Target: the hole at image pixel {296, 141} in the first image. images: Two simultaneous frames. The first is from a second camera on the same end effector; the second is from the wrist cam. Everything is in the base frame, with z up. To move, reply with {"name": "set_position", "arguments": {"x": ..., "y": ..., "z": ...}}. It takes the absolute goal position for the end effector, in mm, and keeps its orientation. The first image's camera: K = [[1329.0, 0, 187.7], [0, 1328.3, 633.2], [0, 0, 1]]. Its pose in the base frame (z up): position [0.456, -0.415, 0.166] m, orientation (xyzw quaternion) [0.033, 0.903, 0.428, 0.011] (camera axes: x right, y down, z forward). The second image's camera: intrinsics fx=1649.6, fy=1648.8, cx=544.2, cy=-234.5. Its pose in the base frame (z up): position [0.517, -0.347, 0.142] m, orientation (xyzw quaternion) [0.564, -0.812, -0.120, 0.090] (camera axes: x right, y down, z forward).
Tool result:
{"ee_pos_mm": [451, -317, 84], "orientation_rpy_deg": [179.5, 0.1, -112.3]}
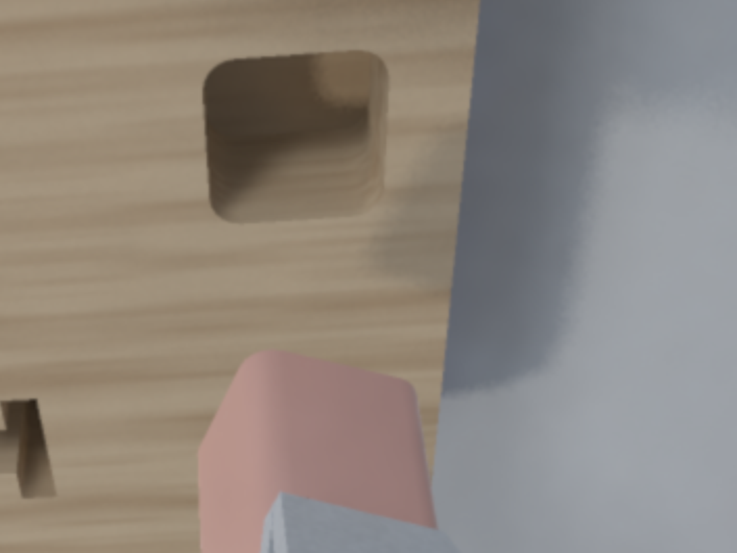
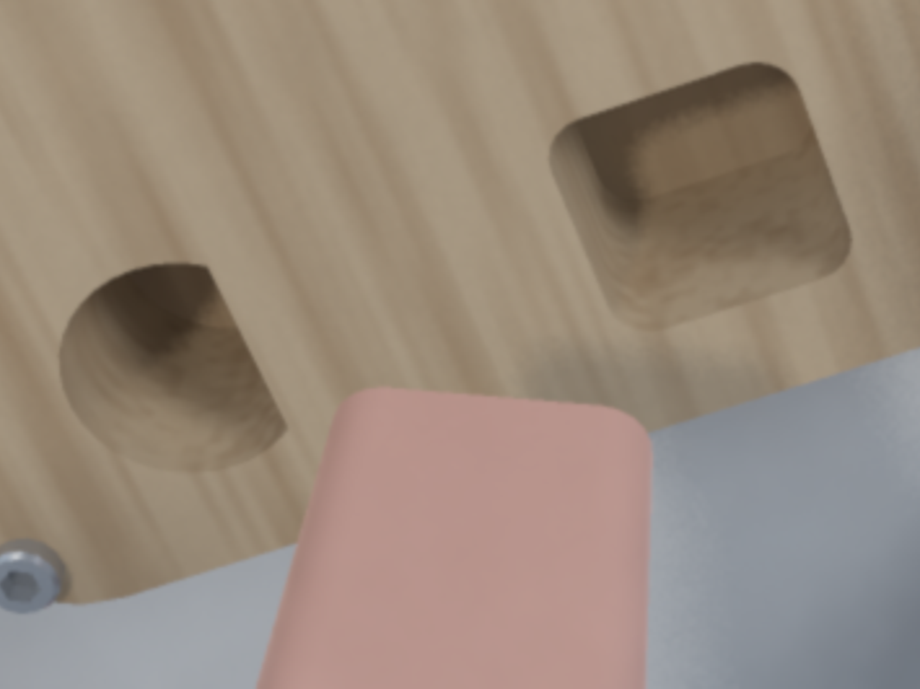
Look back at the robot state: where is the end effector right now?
[451, -317, 84]
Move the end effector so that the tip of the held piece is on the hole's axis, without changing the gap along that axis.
{"name": "set_position", "arguments": {"x": 450, "y": -333, "z": 84}}
